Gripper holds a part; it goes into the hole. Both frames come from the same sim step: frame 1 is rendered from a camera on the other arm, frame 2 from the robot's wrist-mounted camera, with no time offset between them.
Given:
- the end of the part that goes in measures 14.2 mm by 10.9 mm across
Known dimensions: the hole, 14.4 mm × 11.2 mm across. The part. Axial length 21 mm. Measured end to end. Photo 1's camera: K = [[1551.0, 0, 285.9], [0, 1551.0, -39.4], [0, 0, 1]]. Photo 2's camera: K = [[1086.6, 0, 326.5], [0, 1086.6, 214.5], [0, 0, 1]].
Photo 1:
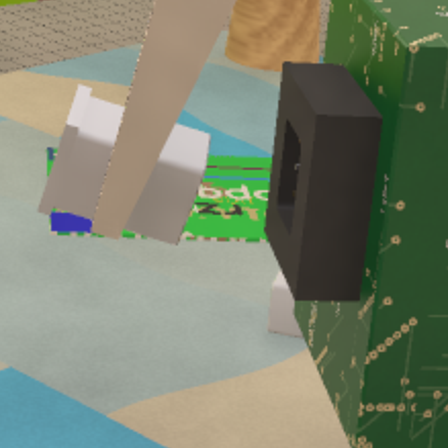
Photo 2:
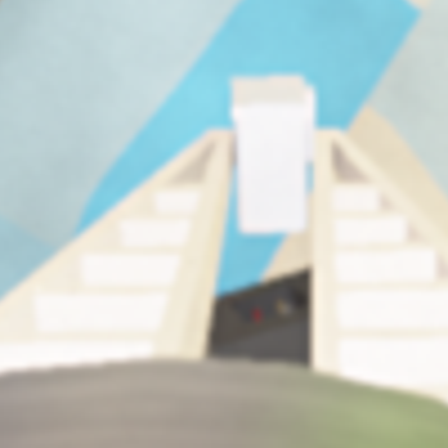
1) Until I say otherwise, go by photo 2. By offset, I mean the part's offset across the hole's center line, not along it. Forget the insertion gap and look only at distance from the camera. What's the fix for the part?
Move it toward the camera.
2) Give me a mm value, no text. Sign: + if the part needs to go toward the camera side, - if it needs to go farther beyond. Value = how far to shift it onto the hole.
5.1
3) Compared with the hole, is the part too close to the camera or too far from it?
Too far
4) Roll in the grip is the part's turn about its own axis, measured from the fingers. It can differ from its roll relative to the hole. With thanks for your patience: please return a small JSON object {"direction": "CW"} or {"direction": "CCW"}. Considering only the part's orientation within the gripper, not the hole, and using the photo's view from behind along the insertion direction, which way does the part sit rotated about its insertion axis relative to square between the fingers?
{"direction": "CCW"}
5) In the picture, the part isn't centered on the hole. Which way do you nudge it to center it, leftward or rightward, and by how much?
Leftward, 3.8 mm
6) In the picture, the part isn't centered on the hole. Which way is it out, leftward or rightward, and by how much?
Rightward, 3.8 mm
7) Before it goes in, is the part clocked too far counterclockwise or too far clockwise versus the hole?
clockwise
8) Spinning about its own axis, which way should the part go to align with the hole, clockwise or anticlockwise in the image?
It should go anticlockwise.
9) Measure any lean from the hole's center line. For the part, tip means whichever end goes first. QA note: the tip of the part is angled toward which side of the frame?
Left
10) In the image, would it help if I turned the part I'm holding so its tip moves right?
Yes
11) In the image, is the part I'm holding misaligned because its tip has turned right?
No
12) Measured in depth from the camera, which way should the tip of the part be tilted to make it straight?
Toward the camera
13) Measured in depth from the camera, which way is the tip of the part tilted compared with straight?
Away from the camera
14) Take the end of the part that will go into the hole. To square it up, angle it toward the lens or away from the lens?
Toward the lens
